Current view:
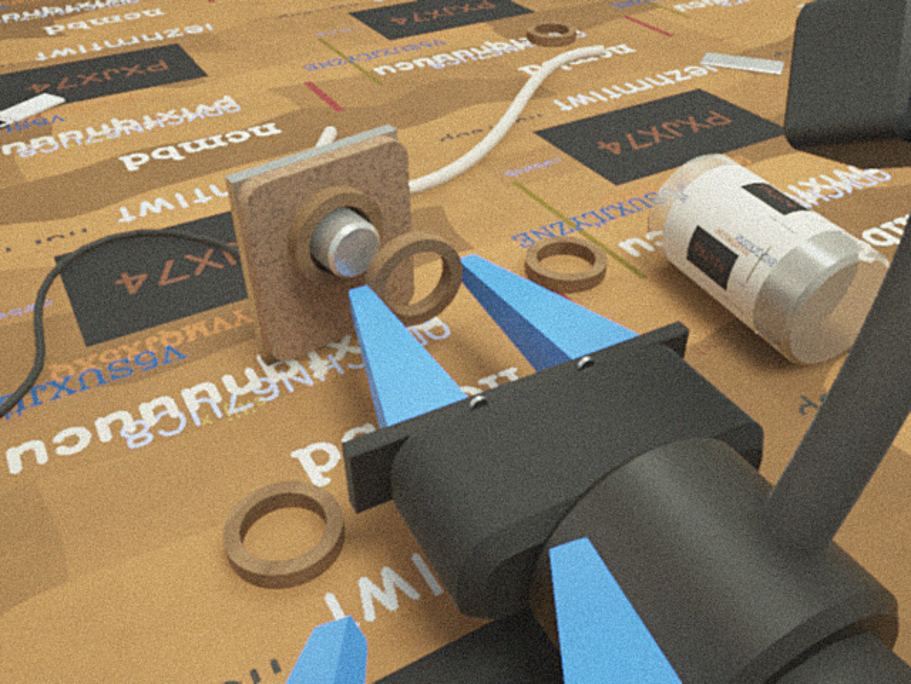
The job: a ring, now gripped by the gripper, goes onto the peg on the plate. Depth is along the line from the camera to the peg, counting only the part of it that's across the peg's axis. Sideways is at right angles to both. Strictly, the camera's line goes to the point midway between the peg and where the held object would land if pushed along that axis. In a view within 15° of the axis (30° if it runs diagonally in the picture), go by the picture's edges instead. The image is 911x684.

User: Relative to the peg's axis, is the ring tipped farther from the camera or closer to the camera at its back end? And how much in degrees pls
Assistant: Closer, 6°
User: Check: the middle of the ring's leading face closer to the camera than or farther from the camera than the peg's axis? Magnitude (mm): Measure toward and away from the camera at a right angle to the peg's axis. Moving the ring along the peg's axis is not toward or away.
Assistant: Farther, 21.2 mm
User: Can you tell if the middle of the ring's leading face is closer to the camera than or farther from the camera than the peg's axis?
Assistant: Farther
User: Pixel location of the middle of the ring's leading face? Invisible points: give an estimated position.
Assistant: (410, 274)
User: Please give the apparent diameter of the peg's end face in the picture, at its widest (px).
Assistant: 52 px
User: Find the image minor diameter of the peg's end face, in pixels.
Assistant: 39 px
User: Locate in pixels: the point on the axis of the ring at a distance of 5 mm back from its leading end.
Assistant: (416, 282)
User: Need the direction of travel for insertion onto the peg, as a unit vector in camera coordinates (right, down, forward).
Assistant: [-0.62, -0.48, 0.63]
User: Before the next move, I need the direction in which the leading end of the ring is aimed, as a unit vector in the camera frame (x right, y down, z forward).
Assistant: [-0.47, -0.54, 0.70]
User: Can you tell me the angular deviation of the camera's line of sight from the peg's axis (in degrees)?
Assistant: 42°
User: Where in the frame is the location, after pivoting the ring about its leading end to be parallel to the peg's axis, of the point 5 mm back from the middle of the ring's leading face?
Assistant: (418, 281)
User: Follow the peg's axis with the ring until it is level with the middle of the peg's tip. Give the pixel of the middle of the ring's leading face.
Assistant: (401, 268)
